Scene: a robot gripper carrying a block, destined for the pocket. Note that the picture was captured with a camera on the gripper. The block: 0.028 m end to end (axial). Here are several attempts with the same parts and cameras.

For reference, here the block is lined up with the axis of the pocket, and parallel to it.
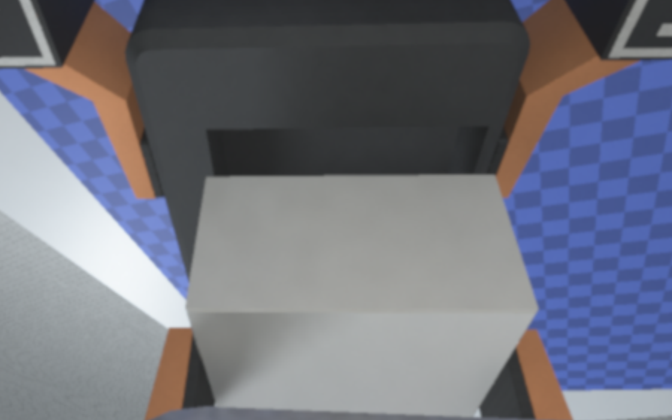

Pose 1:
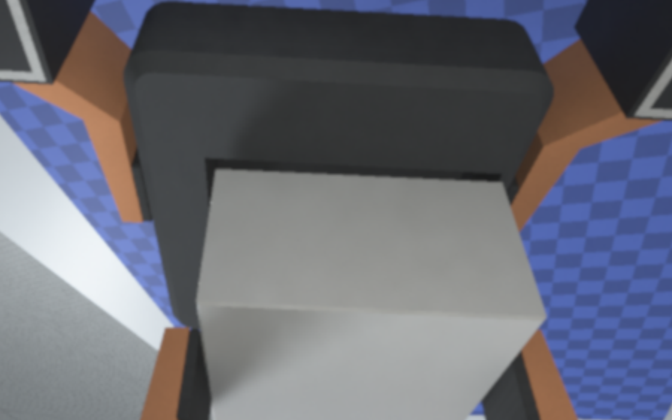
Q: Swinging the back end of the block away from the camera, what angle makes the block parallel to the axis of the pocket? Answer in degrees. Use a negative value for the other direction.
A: 0
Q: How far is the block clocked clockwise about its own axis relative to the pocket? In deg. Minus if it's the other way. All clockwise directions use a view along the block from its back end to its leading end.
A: 0
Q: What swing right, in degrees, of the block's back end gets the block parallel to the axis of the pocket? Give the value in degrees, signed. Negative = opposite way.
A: -1
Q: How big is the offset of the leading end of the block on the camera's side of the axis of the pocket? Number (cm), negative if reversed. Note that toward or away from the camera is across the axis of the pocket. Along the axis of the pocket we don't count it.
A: 0.06
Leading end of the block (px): (341,261)

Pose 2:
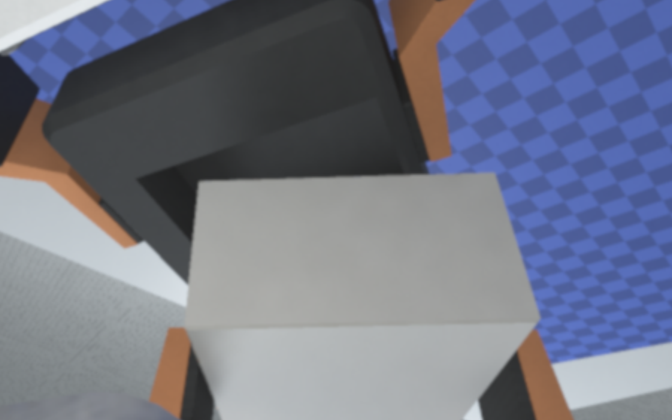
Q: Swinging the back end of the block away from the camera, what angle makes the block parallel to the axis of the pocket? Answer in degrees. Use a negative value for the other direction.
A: -5
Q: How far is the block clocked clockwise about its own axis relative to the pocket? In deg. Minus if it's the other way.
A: 22
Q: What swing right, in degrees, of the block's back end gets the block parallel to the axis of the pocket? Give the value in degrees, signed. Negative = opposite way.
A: -2
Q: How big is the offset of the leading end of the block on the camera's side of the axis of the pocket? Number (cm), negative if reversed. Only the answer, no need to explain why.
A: 0.38
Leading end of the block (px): (337,256)

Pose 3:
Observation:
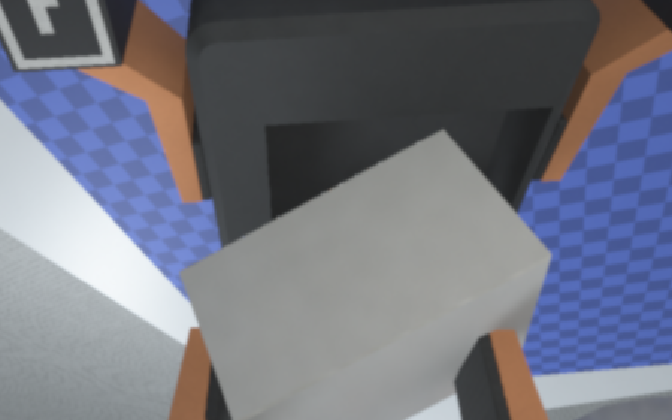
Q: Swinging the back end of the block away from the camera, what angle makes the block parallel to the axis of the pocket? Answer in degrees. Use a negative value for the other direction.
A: -9
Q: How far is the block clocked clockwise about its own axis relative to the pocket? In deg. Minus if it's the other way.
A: -16
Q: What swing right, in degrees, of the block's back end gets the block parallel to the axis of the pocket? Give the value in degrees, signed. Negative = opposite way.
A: -18
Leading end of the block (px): (337,264)

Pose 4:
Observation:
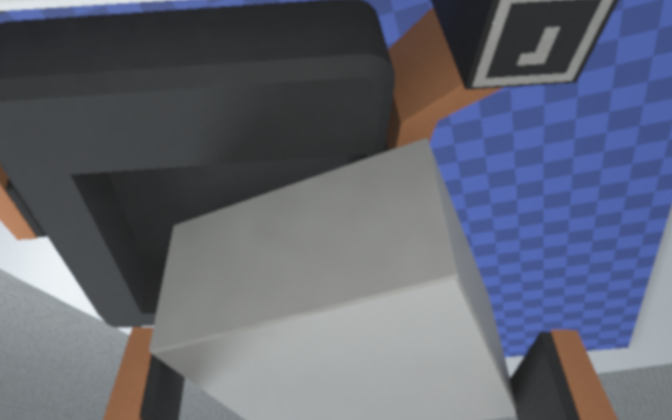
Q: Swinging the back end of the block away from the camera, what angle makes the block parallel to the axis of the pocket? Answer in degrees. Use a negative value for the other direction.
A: 4
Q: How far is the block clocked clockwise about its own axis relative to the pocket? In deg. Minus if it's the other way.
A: -25
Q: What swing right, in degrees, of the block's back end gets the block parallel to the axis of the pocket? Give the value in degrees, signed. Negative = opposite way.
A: 5
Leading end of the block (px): (341,261)

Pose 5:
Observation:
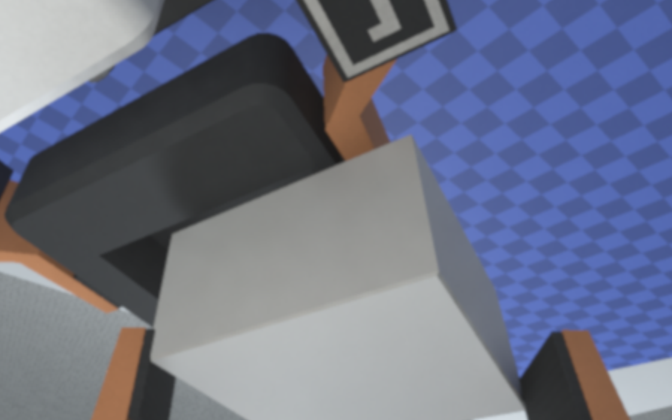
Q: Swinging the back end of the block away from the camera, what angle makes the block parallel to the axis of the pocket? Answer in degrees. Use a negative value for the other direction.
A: 0
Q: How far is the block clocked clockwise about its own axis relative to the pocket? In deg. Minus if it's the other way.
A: -1
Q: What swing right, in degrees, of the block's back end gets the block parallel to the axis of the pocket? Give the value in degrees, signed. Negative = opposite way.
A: 0
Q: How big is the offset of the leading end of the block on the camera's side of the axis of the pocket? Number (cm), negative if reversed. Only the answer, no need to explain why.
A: 1.15
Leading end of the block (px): (341,261)

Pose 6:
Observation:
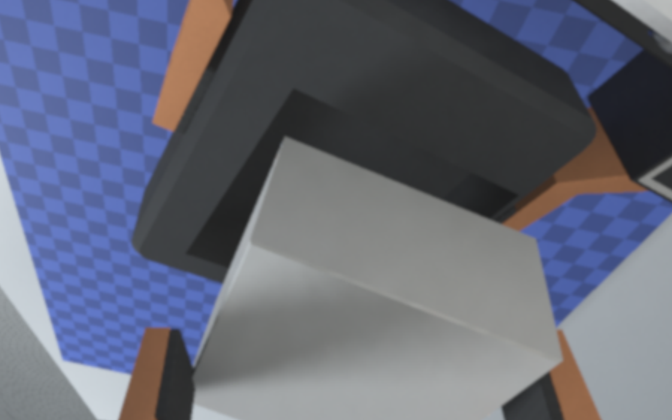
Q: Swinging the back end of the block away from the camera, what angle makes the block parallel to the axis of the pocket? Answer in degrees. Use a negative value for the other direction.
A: 9
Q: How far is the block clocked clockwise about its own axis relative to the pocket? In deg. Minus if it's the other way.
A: -10
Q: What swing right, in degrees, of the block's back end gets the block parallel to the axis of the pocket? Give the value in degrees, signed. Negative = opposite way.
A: 8
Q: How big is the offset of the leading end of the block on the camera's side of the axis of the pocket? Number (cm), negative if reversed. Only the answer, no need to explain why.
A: -0.39
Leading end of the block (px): (355,271)

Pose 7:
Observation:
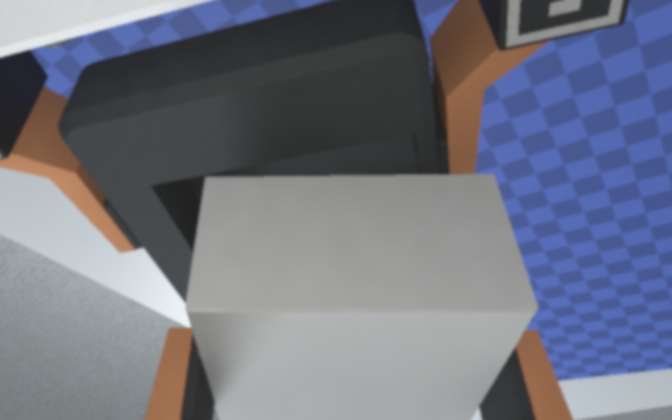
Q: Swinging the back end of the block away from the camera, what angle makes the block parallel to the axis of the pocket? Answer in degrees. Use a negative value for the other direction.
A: 0
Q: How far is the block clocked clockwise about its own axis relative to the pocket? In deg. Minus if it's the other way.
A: 14
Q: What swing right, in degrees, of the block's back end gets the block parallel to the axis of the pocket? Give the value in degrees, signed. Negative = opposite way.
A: 0
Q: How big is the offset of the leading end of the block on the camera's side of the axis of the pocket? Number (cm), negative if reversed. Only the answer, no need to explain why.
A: 0.38
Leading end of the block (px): (340,261)
